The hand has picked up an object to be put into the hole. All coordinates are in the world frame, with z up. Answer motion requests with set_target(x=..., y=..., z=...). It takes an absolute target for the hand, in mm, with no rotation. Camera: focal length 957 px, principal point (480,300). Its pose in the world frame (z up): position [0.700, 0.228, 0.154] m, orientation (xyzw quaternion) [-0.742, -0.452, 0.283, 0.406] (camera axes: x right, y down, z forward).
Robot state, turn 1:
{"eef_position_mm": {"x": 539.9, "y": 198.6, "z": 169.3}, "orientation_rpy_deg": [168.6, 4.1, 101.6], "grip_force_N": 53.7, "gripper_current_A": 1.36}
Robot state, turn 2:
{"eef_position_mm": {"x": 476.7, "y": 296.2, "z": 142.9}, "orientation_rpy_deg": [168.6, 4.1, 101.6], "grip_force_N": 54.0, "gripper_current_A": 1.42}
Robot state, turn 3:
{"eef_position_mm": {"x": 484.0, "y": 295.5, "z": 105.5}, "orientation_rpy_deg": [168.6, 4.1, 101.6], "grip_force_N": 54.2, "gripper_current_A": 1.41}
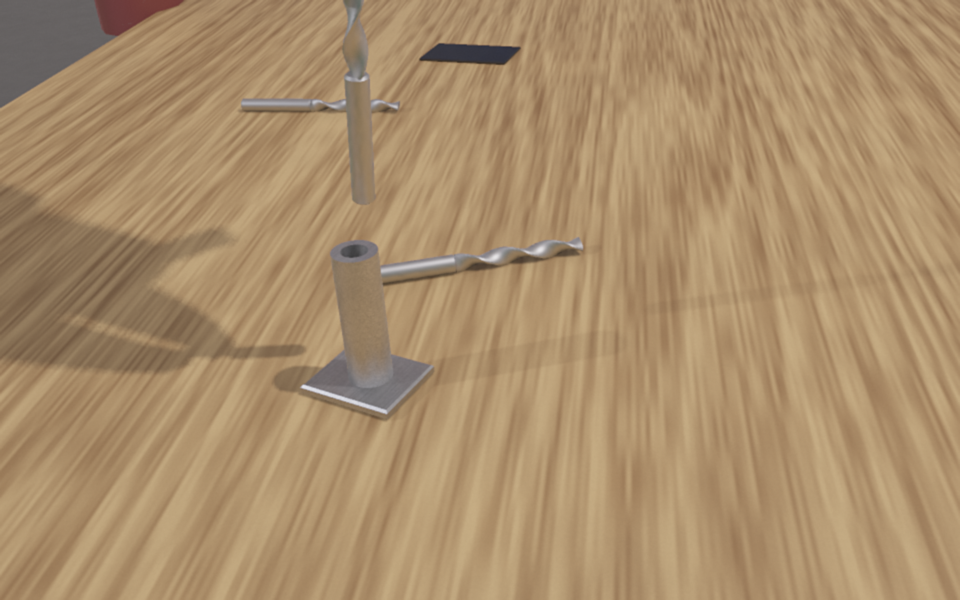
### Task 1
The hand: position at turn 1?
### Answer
{"x": 539.9, "y": 198.6, "z": 169.3}
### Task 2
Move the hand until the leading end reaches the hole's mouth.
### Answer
set_target(x=494.9, y=288.0, z=97.4)
